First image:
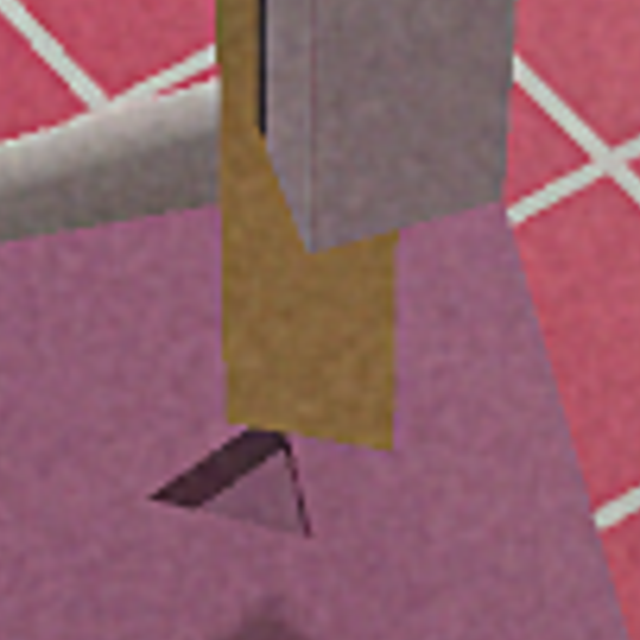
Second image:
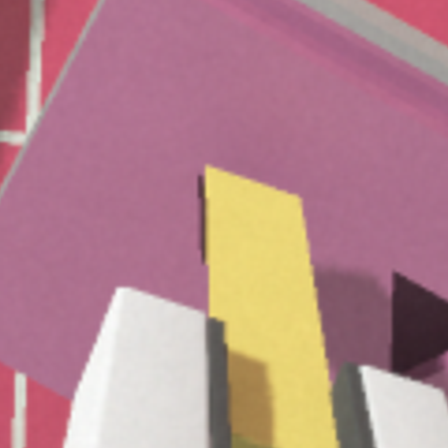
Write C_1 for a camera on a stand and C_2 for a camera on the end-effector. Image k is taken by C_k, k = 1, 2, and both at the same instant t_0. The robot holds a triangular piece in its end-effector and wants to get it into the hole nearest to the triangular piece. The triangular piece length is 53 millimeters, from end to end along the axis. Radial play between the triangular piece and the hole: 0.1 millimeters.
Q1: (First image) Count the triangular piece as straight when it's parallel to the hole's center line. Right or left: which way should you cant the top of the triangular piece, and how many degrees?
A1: Left, 2.7 degrees

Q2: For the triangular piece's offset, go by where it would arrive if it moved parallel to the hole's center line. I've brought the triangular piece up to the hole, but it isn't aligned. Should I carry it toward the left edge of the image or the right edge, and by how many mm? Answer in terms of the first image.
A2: The left edge, 5 mm

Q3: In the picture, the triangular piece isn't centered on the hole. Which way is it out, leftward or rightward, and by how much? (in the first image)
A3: Rightward, 5 mm

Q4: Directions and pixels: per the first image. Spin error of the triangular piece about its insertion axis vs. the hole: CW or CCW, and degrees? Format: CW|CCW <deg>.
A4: CCW 7.5

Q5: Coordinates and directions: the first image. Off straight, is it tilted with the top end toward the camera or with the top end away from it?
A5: Top toward
